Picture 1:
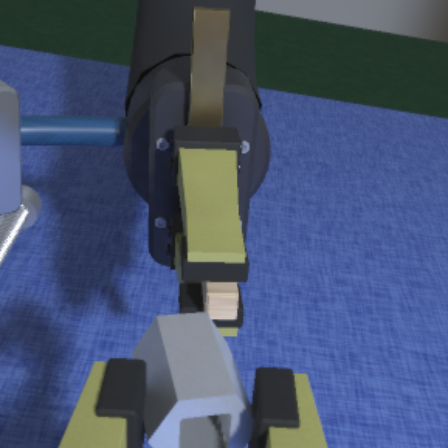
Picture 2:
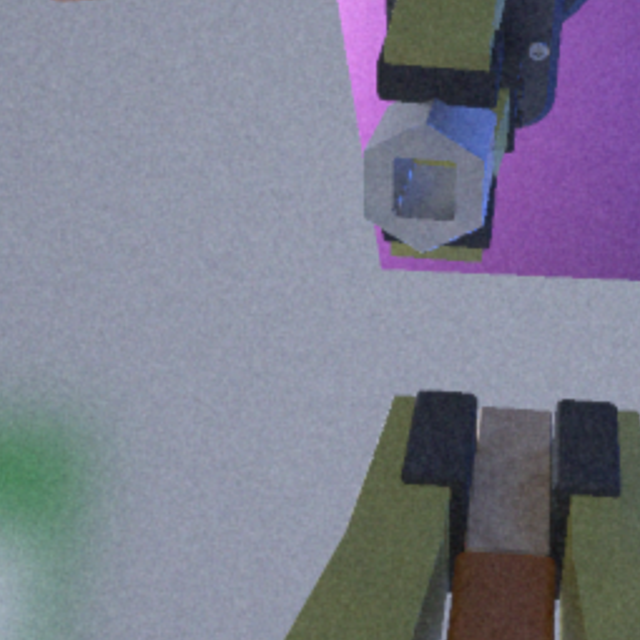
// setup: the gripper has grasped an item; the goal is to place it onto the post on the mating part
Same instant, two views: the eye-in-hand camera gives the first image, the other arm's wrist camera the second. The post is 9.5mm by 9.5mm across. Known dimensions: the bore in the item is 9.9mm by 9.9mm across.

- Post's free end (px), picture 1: [221, 308]
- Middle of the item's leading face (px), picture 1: [180, 347]
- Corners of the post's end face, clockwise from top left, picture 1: [209, 296], [236, 297], [234, 319], [207, 319]
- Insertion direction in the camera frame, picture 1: [-0.06, -0.54, 0.84]
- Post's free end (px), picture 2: [514, 431]
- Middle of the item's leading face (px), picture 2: [424, 189]
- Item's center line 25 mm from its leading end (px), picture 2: [440, 142]
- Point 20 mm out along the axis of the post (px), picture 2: [521, 341]
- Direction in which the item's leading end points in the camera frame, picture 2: [-0.01, 0.44, -0.90]
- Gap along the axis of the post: 0.040 m
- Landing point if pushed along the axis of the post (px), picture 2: [387, 341]
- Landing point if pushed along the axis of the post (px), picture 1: [177, 257]
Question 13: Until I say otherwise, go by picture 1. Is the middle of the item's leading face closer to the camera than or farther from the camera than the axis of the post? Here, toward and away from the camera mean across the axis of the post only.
Closer
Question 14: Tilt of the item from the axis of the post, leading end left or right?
Left
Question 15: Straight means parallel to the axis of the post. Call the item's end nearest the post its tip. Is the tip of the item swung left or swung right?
It's swung left.
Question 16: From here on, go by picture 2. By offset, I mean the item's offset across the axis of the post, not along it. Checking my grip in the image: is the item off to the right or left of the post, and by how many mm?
Left, 18 mm
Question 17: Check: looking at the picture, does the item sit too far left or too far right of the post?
Too far left
